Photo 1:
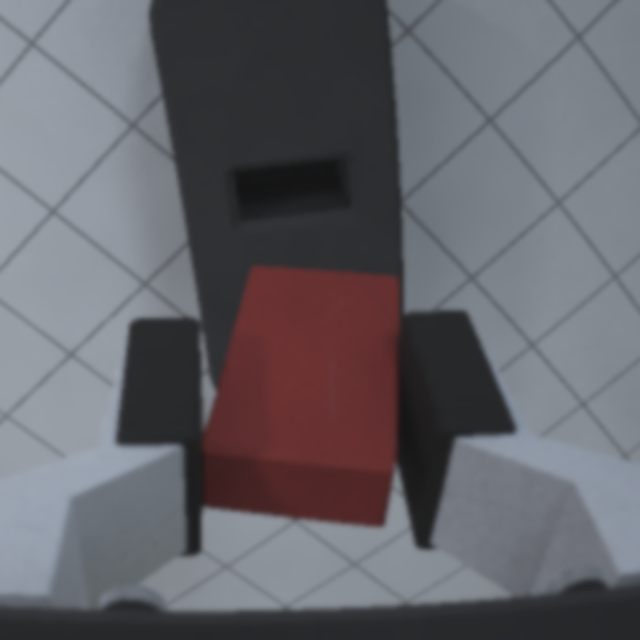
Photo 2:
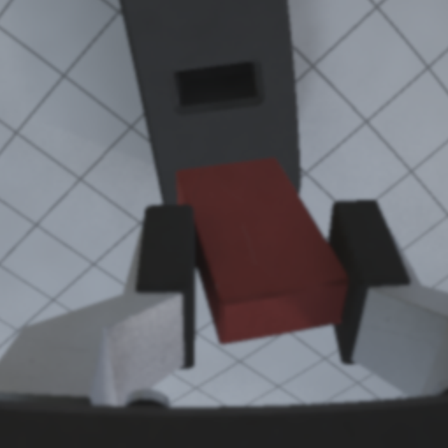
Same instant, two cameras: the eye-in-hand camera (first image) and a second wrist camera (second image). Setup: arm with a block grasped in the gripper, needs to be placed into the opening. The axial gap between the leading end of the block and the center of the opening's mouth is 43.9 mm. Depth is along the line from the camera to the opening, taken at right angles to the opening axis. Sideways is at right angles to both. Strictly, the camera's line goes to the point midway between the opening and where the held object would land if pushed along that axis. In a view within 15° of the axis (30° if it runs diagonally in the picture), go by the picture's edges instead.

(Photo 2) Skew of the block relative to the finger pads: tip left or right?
Left
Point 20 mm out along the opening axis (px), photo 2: (220, 120)
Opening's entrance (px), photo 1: (294, 193)
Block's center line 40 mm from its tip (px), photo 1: (294, 487)
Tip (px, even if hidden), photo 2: (226, 182)
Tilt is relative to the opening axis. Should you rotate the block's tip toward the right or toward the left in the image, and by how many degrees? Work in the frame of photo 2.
Toward the right, 11°
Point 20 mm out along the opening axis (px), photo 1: (305, 240)
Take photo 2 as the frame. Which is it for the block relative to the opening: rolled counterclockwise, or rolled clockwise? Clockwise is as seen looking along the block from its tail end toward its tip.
Clockwise
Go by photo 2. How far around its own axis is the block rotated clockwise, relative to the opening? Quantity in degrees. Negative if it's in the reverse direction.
6
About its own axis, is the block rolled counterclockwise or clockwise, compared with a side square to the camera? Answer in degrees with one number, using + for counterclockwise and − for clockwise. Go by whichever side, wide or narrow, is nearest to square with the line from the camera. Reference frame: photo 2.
-21
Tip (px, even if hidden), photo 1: (323, 298)
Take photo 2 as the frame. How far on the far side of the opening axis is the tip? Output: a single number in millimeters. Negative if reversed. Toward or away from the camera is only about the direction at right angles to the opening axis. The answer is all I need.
2.5
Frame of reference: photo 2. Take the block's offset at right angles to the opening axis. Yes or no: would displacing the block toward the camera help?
Yes
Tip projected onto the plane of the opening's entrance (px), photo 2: (216, 95)
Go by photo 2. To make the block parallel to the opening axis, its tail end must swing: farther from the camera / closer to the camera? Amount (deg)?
0°
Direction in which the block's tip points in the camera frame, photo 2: [-0.06, -0.55, 0.83]
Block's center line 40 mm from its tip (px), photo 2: (284, 312)
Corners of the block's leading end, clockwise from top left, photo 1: (256, 267), (393, 278), (388, 328), (256, 317)
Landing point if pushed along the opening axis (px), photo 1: (294, 181)
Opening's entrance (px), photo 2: (216, 86)
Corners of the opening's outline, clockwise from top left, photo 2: (172, 74), (254, 63), (258, 99), (179, 110)
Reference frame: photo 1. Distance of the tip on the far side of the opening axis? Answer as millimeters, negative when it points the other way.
-2.5
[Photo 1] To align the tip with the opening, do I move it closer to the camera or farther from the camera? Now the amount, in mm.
Farther, 2.5 mm
